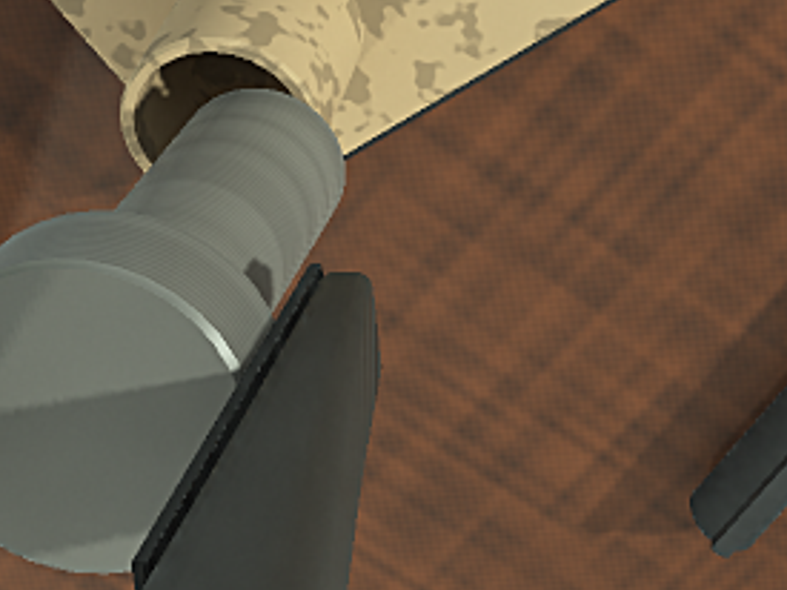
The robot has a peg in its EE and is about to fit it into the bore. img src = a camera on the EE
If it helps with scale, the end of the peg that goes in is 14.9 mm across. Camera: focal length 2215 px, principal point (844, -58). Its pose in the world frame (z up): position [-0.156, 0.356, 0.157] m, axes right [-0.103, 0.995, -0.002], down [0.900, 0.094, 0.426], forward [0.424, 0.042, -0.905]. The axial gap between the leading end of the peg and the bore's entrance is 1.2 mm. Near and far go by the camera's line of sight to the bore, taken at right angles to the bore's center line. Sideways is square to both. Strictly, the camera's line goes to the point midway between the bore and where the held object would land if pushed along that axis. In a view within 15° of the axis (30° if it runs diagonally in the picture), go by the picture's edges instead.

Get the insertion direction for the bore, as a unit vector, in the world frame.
[0.00, 0.00, -1.00]
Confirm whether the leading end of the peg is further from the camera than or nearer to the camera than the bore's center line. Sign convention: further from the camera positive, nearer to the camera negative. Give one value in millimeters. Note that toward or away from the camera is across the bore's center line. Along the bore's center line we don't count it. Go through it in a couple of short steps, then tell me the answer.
Tip at (261, 167), bore at (219, 127)
Gap along the axis ≈ 1.2 mm
Pushed straight in, it lands at (265, 159)
Its miss has a component of 11.4 px further from the camera
Scale that way ≈ 9.58 px/mm
Offset = 11.4 / 9.58 = 1.2 mm
So: +1.2
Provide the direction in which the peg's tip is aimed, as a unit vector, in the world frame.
[0.14, 0.04, -0.99]
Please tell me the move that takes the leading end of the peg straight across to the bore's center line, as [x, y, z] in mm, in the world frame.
[-2.9, -4.0, 0.0]
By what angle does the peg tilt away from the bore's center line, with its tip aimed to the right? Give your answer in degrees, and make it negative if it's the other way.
+5
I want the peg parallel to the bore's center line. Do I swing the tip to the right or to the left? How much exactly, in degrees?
left, 5°
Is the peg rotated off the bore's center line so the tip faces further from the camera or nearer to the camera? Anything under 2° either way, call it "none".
further
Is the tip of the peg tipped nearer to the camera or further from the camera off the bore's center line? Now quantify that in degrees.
further, 7°
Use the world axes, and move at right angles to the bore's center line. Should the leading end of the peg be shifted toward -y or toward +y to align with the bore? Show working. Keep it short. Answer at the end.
Move to the right ≈ -4.8 mm, along [0.38, 0.92, 0.00]
Move further from the camera ≈ -1.2 mm, along [0.92, -0.38, 0.00]
y: -4.8 × 0.92 + -1.2 × -0.38 = -4.0 mm
So: -y
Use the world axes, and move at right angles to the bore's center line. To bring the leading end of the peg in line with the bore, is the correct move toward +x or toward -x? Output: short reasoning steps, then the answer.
Move to the right ≈ -4.8 mm, along [0.38, 0.92, 0.00]
Move further from the camera ≈ -1.2 mm, along [0.92, -0.38, 0.00]
x: -4.8 × 0.38 + -1.2 × 0.92 = -2.9 mm
So: -x
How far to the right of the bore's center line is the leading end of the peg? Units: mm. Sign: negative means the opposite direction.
+4.8
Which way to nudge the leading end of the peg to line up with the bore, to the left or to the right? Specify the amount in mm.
left, 4.8 mm
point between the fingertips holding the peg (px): (158, 321)
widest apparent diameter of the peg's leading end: 170 px
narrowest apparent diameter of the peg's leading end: 151 px
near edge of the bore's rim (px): (251, 61)
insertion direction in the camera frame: [0.00, -0.43, 0.90]
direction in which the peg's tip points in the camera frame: [0.02, -0.29, 0.96]
